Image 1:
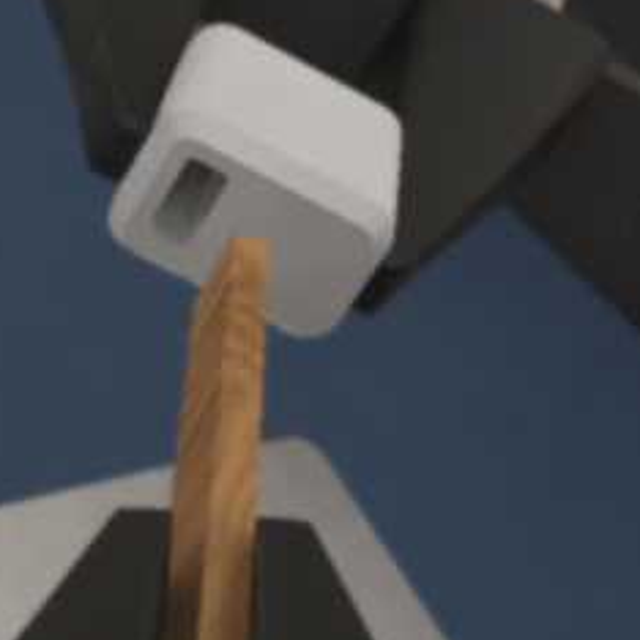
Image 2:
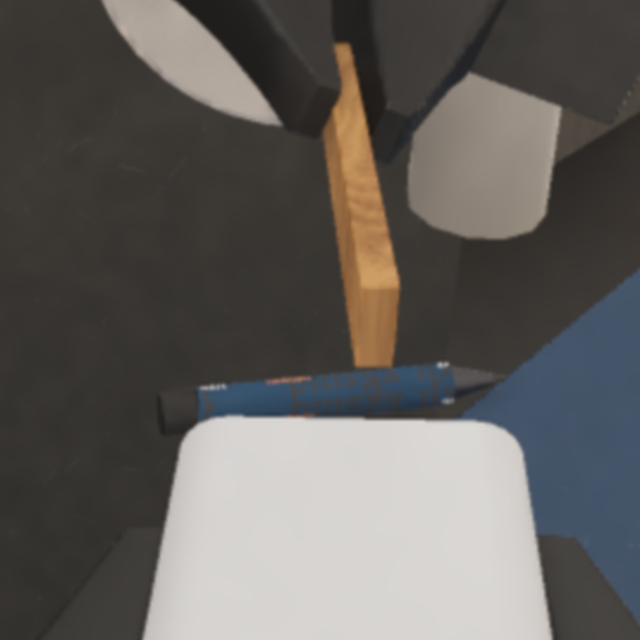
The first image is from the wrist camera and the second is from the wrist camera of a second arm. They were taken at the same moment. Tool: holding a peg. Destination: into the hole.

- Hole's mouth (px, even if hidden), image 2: (437, 493)
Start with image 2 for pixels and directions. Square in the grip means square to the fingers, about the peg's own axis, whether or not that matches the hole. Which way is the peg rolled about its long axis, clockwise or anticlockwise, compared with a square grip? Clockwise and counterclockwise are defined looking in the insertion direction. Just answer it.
Clockwise
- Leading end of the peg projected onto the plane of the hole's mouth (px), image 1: (253, 188)
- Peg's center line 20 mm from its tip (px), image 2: (355, 202)
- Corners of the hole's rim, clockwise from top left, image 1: (189, 155), (231, 177), (185, 250), (144, 229)
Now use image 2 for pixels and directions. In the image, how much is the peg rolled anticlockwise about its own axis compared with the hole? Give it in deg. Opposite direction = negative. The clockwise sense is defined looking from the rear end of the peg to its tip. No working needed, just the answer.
3
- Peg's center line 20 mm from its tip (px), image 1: (217, 441)
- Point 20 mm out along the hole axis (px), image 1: (145, 332)
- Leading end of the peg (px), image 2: (377, 328)
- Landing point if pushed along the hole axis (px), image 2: (378, 442)
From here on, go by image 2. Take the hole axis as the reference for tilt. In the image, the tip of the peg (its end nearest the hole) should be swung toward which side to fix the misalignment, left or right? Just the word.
left
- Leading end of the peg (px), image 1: (232, 272)
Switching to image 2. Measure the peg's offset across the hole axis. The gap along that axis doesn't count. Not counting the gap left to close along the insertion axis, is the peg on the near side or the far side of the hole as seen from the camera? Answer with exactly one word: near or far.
near
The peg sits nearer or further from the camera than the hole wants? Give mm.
Nearer, 5.1 mm.
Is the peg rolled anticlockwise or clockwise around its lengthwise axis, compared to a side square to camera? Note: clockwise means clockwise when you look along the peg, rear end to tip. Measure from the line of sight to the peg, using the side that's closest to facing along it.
Anticlockwise
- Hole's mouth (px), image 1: (187, 203)
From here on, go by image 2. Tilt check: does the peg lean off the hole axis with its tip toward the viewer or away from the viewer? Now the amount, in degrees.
1° away
